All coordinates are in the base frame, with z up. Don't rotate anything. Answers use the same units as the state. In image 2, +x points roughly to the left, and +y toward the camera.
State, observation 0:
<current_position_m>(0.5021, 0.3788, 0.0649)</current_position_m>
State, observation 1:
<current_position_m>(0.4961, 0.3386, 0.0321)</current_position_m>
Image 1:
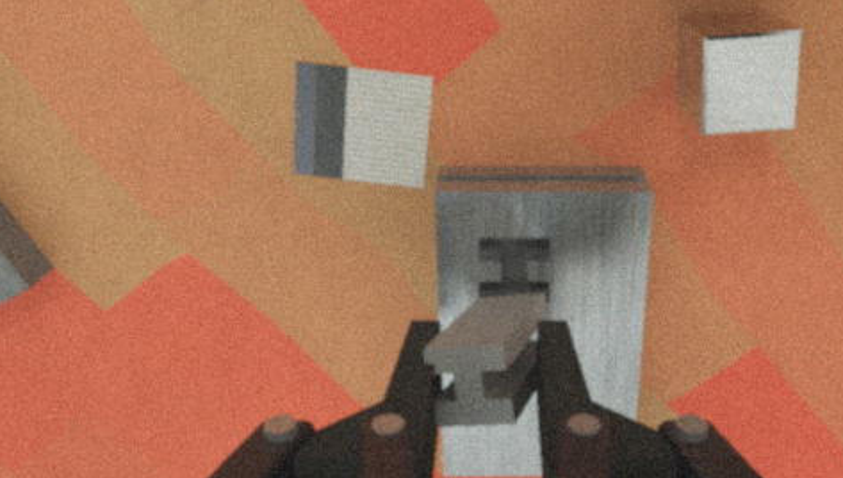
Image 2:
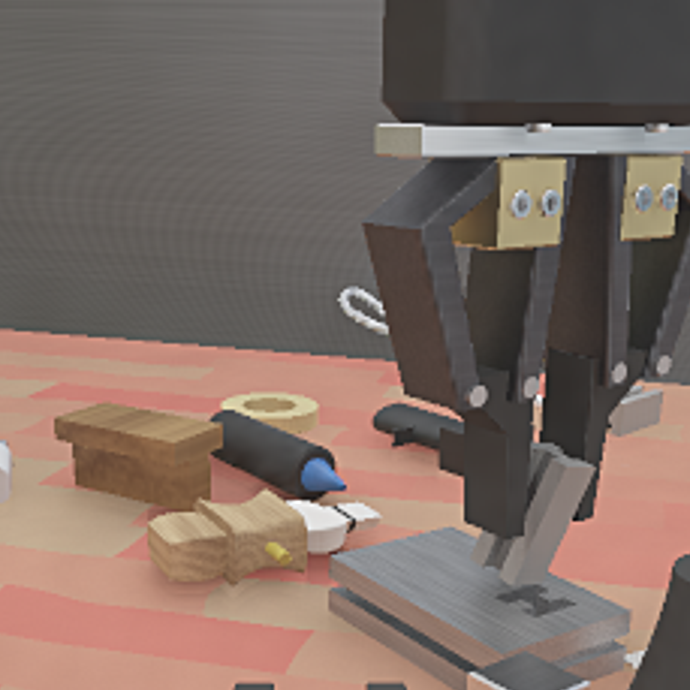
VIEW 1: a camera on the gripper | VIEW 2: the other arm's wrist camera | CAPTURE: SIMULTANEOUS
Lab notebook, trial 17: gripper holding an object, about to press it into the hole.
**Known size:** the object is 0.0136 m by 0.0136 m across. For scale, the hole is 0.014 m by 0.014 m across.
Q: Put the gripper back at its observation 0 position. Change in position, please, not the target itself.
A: (0.0060, 0.0402, 0.0328)
